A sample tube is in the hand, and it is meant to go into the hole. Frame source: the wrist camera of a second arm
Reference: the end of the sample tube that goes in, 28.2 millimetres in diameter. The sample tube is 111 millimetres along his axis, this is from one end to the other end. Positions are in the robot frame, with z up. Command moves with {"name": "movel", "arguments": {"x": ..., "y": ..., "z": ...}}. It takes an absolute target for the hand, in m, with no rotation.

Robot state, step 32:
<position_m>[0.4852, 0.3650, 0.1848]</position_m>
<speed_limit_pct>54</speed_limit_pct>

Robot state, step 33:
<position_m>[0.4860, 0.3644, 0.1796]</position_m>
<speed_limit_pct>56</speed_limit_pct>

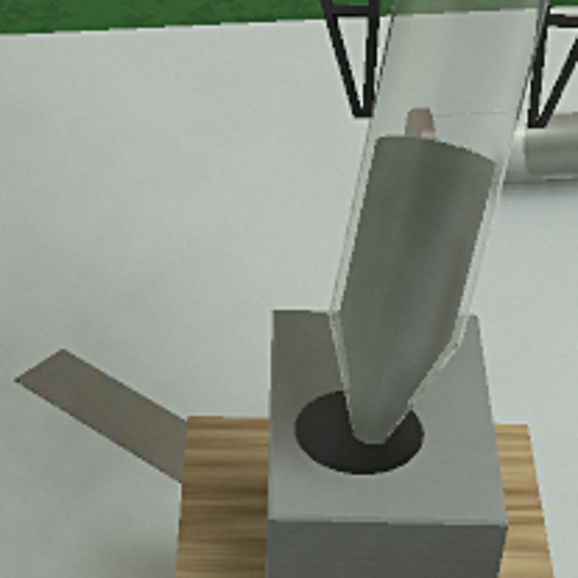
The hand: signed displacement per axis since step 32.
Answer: [0.0008, -0.0006, -0.0052]
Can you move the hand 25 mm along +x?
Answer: {"name": "movel", "arguments": {"x": 0.5110, "y": 0.3644, "z": 0.1796}}
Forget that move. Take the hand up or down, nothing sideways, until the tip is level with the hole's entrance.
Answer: {"name": "movel", "arguments": {"x": 0.4860, "y": 0.3644, "z": 0.1736}}
